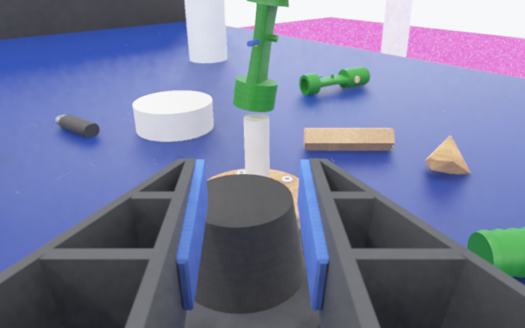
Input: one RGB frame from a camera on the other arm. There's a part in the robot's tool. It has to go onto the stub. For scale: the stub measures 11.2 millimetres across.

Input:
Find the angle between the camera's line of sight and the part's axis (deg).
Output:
75°
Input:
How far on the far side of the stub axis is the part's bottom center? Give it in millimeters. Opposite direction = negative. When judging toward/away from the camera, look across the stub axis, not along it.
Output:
4.0
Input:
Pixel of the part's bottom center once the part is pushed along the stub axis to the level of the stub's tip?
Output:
(253, 114)
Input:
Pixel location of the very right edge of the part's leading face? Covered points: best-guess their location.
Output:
(274, 108)
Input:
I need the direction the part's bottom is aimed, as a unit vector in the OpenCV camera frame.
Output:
[-0.13, 0.92, 0.38]
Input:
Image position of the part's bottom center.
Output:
(253, 105)
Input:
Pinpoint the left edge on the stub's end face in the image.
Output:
(243, 117)
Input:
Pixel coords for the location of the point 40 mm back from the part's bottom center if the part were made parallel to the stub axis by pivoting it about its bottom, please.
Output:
(251, 11)
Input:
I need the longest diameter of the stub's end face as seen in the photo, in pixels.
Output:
25 px
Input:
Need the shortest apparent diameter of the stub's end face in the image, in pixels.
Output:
8 px
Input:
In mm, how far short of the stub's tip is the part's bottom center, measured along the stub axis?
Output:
4.1 mm
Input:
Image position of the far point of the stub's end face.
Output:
(256, 113)
